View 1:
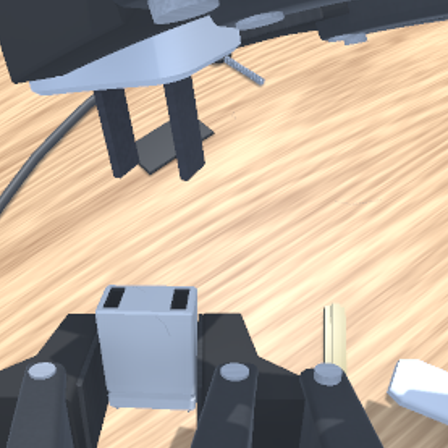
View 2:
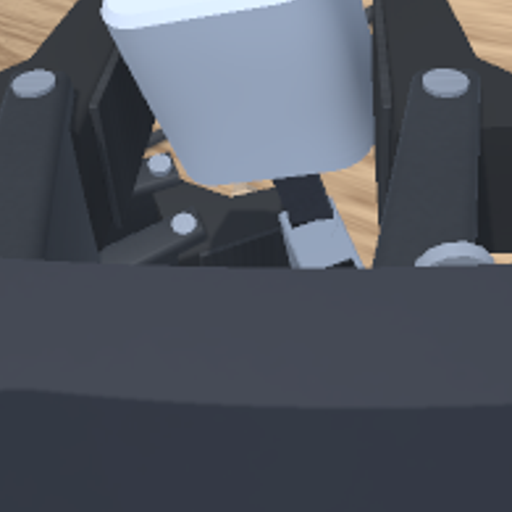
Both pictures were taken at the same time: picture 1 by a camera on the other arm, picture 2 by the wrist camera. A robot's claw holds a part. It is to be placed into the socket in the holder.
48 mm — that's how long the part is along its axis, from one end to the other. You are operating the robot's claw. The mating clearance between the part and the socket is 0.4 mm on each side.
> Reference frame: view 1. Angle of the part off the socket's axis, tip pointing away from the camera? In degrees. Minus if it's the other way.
6
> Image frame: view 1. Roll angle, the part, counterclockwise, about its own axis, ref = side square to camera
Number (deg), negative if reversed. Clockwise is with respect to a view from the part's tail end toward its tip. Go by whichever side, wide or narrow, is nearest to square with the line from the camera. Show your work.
Across its tip, its midline runs from (124, 171) to (197, 173)
Square to the camera, that would run from (117, 181) to (201, 164)
So it's rolled about 33° clockwise
Answer: -33
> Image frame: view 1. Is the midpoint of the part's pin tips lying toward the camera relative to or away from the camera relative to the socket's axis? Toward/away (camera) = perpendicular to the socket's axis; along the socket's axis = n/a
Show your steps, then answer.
View 1: tip at (159, 172), socket at (147, 298)
View 2: tip at (314, 184), socket at (321, 243)
Let g be the gap along the axis, d the offset away from view 1's camera, and s the offset to the right in view 1
s ≈ 3.5 mm
In view 1 it looks 20.9 mm out along the axis: 0.86 g + 0.51 d - 0.01 s = 20.9
In view 2 it looks 0.4 mm across the axis (right is positive): 0.92 d + 0.39 s = 0.4
Solving: g = 25.0 mm, d = -1.0 mm
Answer: toward
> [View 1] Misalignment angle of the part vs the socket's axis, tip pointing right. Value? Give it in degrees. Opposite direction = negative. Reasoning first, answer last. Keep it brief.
Tip at (159, 172)
20 mm back along its center line: (136, 57)
If it were straight, that would be at (154, 53)
The difference has a component of 18.7 px left
At about 6.56 px/mm, that's 18.7 / 6.56 = 2.9 mm
Its tail end leans asin(2.9 / 20) = 8° that way, so its tip points right
Answer: 8
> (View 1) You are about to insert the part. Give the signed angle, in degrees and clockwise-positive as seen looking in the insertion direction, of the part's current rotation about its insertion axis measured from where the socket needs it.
+21°
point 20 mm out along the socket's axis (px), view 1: (140, 198)
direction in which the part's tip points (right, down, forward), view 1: [0.14, 0.74, 0.66]
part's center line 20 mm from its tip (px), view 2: (279, 96)
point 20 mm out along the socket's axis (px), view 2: (311, 182)
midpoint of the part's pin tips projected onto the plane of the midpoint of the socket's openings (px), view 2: (326, 260)
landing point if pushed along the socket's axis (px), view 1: (165, 299)
